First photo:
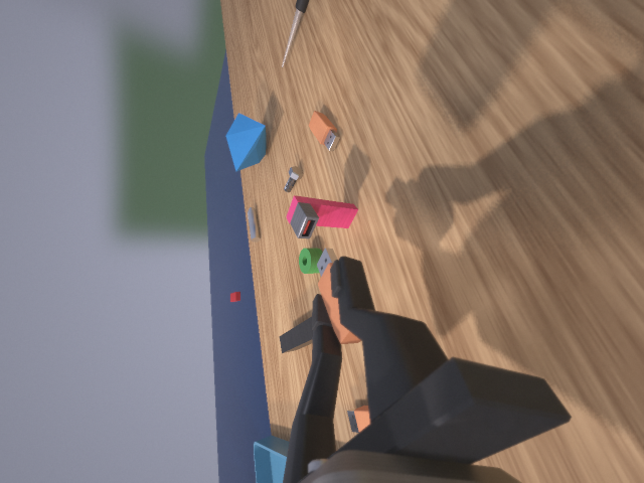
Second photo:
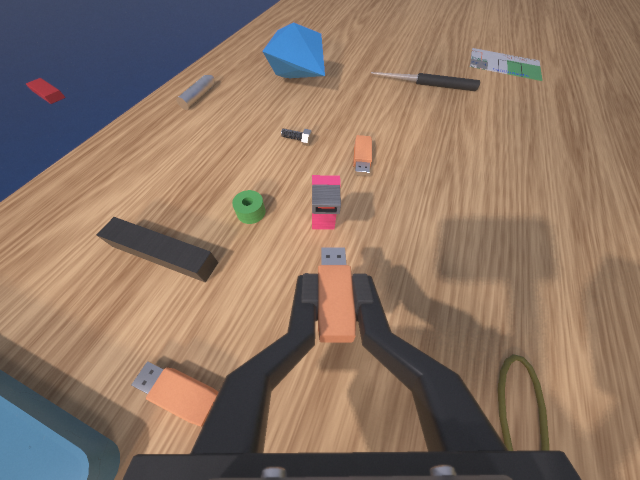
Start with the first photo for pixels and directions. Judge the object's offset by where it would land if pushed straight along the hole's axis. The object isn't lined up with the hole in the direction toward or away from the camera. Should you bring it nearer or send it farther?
Farther
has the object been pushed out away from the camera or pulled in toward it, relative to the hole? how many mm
pulled in toward the camera, 4.2 mm
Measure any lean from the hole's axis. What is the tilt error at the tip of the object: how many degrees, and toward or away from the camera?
5° away from the camera
